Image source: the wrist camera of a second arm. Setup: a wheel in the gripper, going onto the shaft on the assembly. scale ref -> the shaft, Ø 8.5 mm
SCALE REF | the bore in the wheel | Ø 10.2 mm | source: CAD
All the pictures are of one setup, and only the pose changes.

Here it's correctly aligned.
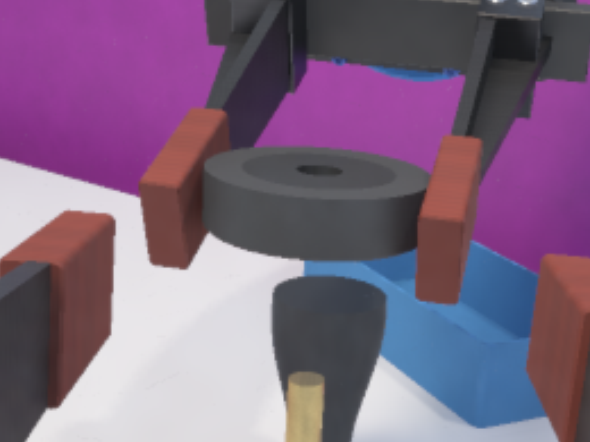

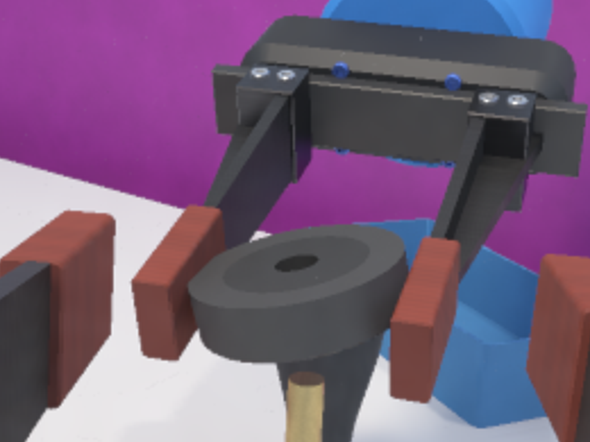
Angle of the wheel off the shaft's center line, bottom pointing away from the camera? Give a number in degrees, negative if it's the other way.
2

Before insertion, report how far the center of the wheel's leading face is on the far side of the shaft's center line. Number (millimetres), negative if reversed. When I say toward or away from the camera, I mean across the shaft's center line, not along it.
3.0
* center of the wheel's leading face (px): [307, 315]

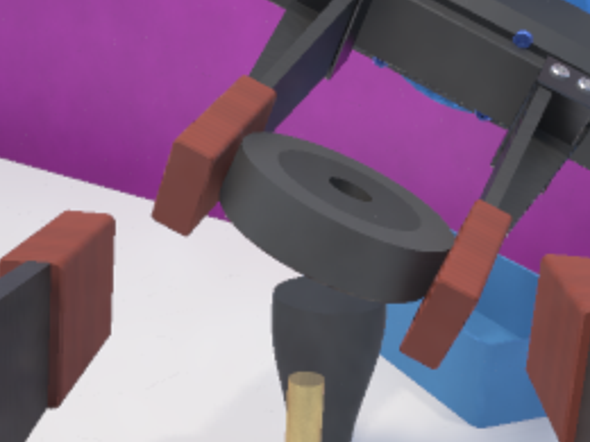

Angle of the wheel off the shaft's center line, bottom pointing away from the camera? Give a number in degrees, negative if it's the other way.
4

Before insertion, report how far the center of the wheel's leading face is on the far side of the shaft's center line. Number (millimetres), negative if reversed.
-6.3
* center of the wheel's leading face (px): [324, 241]

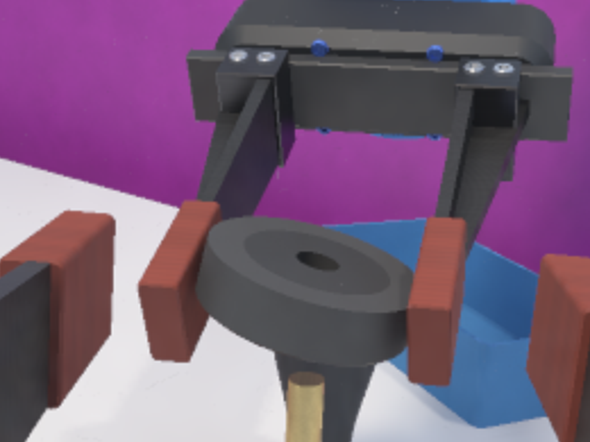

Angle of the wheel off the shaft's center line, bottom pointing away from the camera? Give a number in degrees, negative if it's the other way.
3
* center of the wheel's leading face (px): [302, 313]

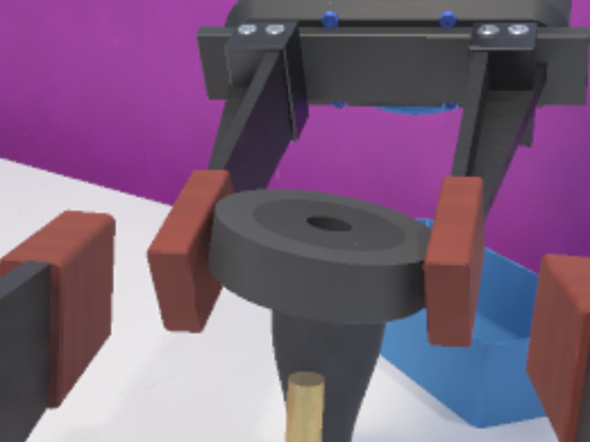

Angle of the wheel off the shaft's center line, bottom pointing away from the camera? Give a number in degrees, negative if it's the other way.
1

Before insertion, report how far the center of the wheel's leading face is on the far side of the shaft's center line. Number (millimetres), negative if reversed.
-3.0
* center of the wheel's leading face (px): [319, 279]

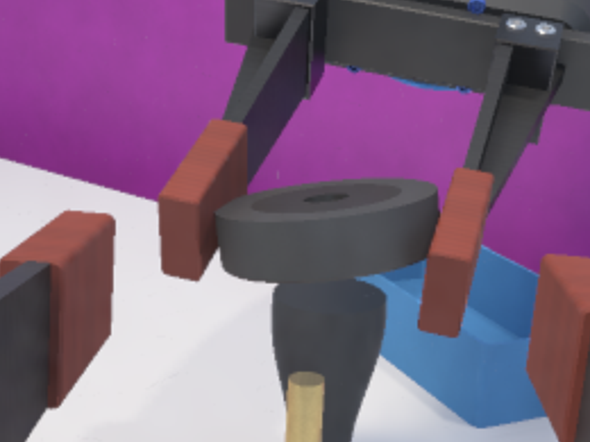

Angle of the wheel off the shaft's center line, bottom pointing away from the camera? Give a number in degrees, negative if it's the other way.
-5

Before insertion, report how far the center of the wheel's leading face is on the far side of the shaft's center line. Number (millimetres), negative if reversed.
1.8
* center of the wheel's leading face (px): [332, 255]
